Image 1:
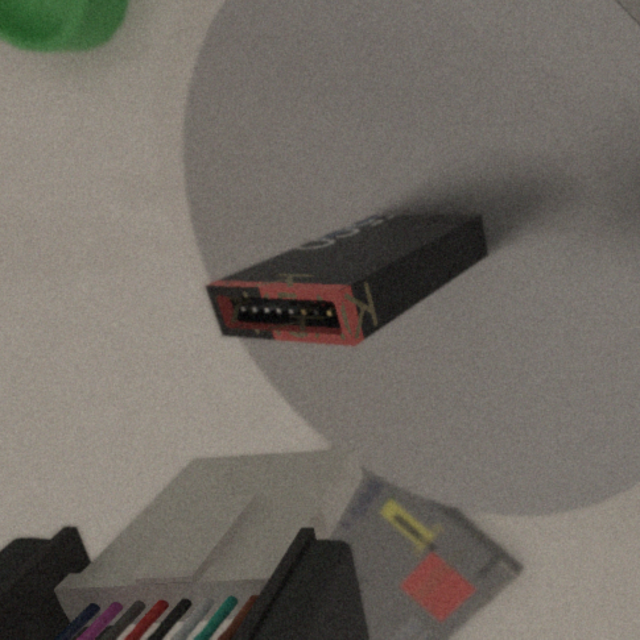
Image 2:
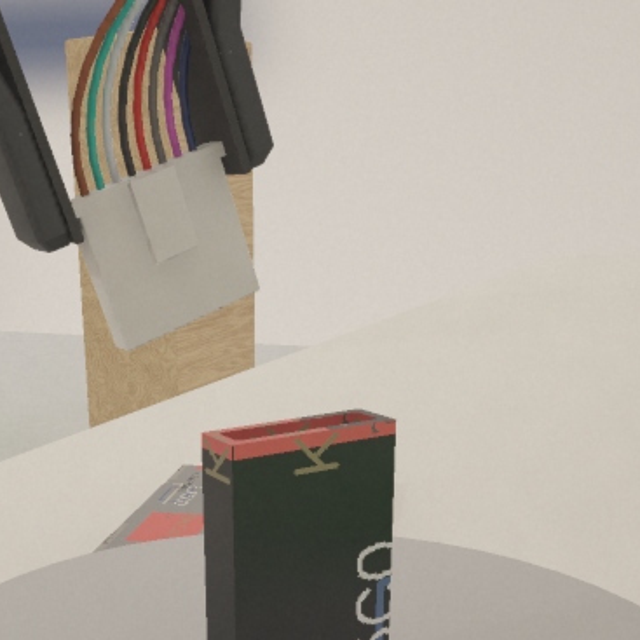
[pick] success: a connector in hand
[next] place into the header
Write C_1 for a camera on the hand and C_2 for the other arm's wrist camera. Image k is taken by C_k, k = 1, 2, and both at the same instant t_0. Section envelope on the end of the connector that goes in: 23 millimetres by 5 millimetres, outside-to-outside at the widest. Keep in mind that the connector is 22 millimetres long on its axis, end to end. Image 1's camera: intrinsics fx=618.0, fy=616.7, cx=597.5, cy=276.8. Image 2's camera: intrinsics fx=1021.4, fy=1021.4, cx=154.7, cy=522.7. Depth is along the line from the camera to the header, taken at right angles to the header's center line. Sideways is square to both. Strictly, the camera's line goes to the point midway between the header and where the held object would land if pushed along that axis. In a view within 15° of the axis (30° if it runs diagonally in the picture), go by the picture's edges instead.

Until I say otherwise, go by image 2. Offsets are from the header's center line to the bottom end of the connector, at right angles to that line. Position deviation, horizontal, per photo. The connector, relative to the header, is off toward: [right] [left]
Left

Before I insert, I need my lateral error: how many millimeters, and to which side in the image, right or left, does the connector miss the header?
16 mm, left

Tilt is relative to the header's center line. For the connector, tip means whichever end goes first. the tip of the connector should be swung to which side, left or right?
left

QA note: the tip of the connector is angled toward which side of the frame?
Right

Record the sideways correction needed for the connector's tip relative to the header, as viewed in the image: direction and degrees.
Left, 16°

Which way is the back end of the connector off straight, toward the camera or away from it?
Toward the camera, by 8°.

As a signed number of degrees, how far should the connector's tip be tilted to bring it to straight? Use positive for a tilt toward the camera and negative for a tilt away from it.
+8°

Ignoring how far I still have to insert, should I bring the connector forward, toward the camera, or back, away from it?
I should bring it forward.
